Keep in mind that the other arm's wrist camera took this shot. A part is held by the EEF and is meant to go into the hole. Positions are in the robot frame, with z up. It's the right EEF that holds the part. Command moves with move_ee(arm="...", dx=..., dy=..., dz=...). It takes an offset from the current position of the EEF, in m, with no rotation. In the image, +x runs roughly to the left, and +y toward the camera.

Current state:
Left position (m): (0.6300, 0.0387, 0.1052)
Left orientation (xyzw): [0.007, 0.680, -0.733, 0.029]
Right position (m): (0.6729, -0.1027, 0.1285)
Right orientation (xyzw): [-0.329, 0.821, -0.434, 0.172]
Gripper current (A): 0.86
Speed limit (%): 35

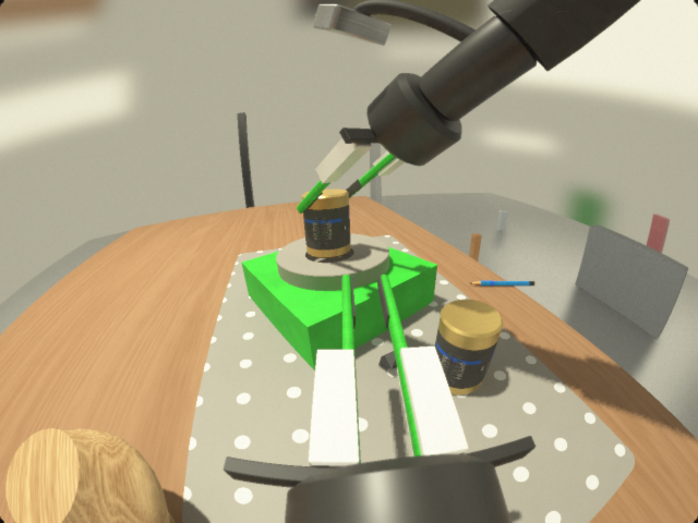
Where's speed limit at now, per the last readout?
35%
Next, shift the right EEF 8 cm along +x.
move_ee(arm="right", dx=0.0800, dy=0.0000, dz=0.0000)
